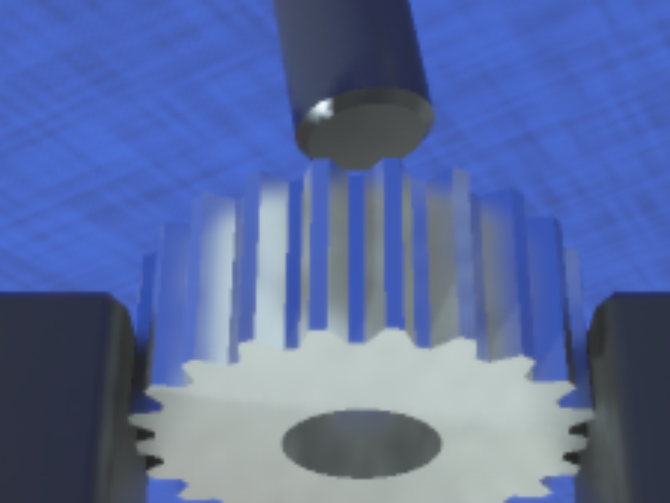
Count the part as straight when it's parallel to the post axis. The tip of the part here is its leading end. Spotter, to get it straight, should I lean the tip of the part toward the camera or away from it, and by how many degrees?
Toward the camera, 5°
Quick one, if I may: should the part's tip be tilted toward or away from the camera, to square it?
Toward
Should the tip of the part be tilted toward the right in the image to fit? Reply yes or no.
no
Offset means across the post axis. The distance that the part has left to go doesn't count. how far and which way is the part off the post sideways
3.1 mm left
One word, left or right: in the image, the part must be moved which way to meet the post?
right
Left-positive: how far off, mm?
3.1 mm
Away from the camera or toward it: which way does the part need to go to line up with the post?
toward
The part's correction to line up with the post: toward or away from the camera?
Toward
